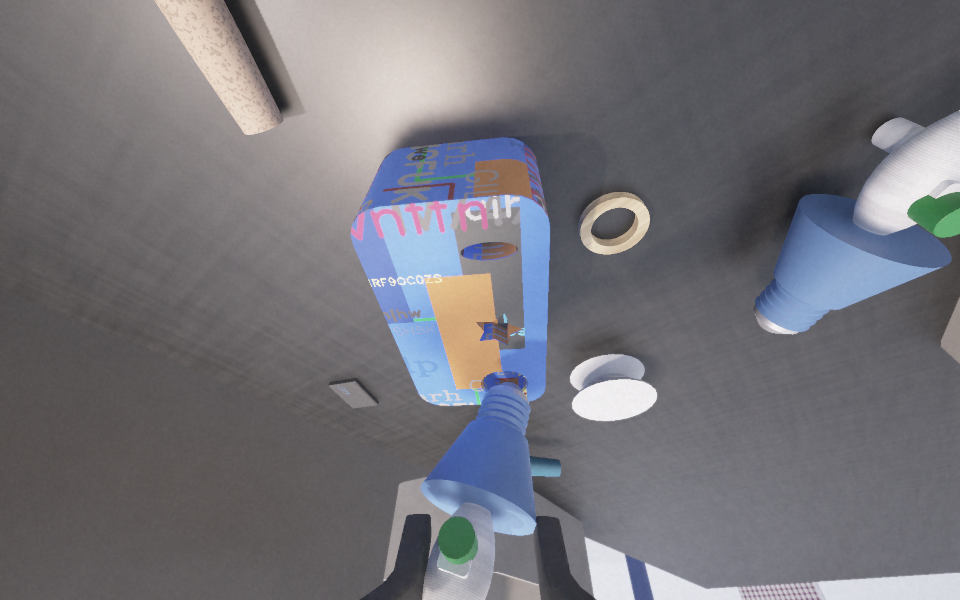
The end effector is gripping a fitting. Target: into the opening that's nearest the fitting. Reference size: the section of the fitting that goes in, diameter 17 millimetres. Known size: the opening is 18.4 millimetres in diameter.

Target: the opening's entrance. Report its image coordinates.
[504, 384]
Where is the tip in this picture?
[511, 388]
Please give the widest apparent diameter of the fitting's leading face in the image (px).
20
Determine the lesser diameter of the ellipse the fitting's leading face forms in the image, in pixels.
11
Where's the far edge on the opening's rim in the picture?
[505, 395]
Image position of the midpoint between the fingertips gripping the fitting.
[482, 525]
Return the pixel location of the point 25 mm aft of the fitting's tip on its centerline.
[495, 444]
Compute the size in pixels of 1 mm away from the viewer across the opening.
1.3
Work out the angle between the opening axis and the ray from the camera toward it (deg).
58
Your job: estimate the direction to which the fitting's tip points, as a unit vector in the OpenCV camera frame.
[0.30, -0.66, 0.69]
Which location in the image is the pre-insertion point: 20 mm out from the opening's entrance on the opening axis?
[506, 430]
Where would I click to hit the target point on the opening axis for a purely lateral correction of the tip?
[504, 387]
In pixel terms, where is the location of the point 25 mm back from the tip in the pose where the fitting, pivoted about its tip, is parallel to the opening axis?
[514, 448]
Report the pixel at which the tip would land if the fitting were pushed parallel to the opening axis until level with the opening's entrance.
[510, 385]
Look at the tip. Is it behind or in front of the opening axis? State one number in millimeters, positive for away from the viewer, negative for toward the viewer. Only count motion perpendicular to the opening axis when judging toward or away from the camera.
1
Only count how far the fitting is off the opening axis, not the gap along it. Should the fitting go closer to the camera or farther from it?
Closer
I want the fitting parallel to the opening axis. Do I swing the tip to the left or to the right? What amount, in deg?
16° left
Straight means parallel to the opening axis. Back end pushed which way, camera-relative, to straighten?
Away from the camera.
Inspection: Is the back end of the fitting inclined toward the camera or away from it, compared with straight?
The back end is inclined 2° toward the camera.
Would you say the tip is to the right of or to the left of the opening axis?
Right
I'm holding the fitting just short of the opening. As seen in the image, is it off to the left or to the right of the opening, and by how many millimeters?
To the right, 3 mm
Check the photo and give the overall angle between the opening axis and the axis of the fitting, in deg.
16
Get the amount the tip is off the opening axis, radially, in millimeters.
3
